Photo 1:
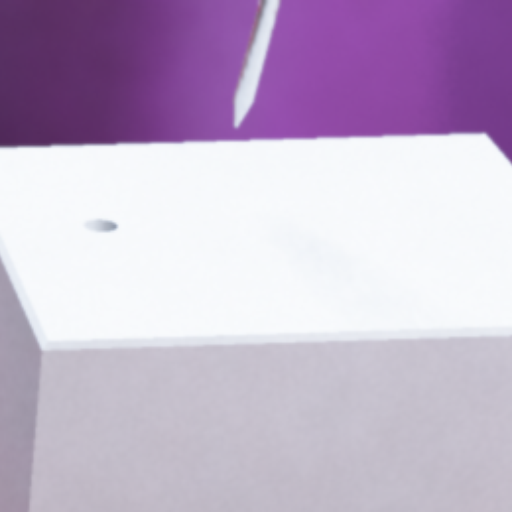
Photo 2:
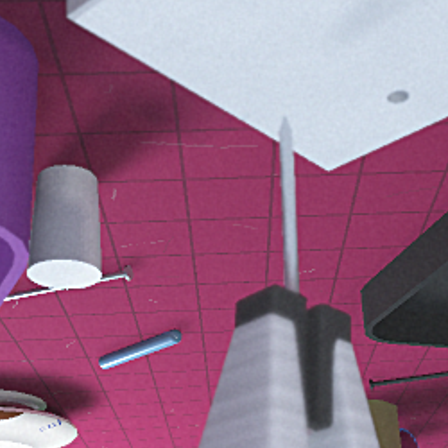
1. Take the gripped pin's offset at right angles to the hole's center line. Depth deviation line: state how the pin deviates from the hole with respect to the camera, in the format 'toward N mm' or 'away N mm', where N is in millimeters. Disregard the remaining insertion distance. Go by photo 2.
toward 7.8 mm
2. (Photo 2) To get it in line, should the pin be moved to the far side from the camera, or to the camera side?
To the far side from the camera, 7.8 mm.
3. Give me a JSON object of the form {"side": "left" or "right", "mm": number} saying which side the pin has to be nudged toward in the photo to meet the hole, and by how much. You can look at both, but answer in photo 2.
{"side": "right", "mm": 18.6}
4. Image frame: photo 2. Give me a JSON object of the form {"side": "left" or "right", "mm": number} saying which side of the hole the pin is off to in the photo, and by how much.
{"side": "left", "mm": 18.6}
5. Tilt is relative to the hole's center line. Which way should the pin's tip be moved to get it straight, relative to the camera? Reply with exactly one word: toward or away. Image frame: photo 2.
toward
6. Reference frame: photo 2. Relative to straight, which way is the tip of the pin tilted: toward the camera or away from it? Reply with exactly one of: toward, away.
away
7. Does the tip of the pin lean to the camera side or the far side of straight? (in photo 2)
It leans to the far side, by 8.1°.
